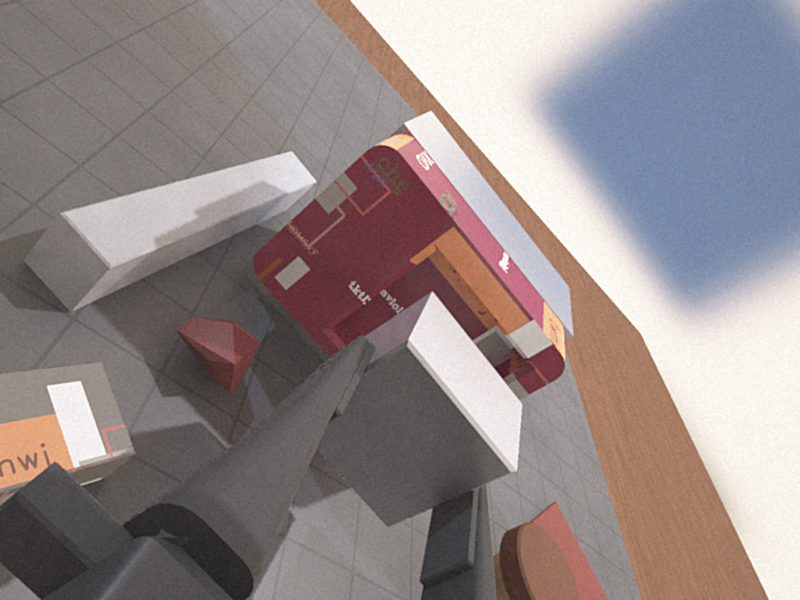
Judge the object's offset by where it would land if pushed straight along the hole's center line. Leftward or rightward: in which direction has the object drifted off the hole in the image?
Rightward
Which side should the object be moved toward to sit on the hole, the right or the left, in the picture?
left
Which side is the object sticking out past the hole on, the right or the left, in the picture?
right
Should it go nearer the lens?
No
